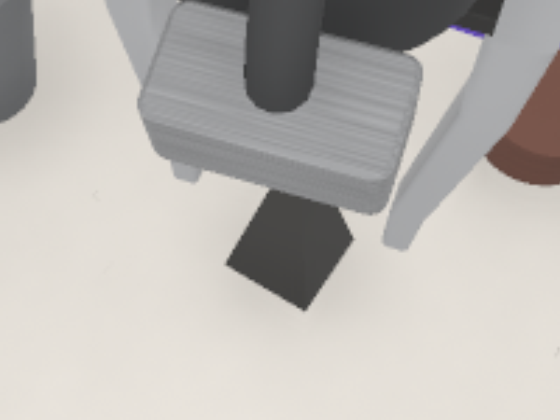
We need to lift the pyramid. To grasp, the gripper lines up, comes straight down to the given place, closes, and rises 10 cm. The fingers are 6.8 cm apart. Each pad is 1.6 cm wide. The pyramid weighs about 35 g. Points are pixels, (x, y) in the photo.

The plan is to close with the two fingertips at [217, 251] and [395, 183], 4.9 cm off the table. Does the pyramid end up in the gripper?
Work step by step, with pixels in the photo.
Way in: clear.
The fingers overlap it by 2.0 cm from their tips.
They meet a corner or a slope.
That's too steep for friction to hold.
Answer: No.
